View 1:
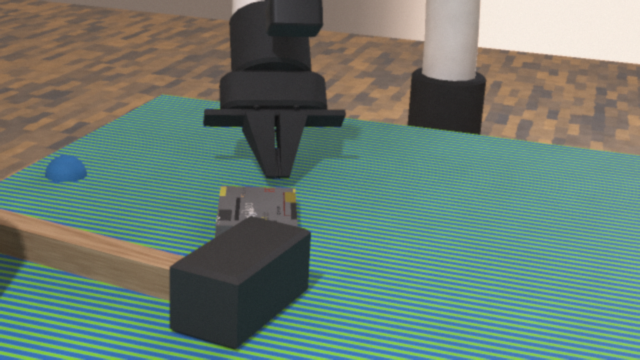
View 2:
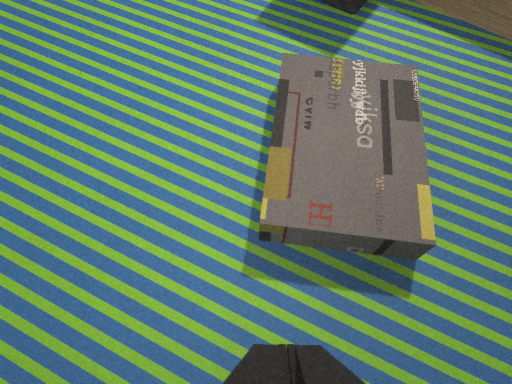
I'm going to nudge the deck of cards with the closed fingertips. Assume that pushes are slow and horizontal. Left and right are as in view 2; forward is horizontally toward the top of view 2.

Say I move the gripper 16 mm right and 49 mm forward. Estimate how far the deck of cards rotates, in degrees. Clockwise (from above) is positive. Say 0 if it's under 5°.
0

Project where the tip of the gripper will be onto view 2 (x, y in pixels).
(324, 206)

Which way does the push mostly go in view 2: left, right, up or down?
up

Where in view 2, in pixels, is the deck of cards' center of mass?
(343, 147)
